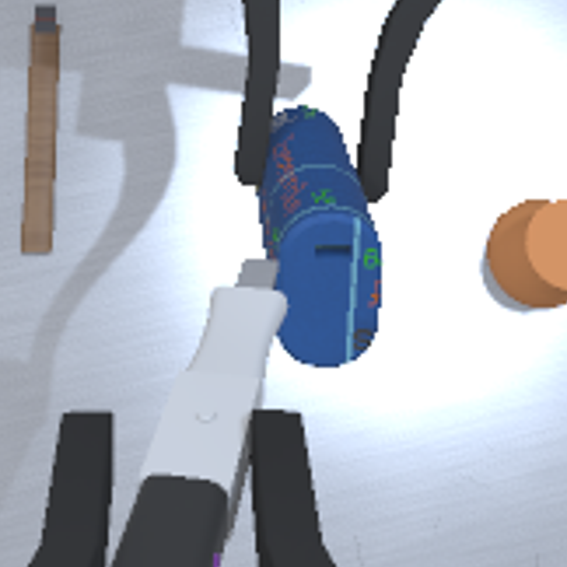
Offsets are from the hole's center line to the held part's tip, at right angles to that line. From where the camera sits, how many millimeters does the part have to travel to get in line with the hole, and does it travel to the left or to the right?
8 mm, to the right
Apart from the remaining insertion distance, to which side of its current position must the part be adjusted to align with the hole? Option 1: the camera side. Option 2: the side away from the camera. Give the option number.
2
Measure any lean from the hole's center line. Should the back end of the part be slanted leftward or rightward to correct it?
It should be slanted rightward.
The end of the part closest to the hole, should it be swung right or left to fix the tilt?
It should be swung left.
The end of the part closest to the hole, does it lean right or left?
It leans right.
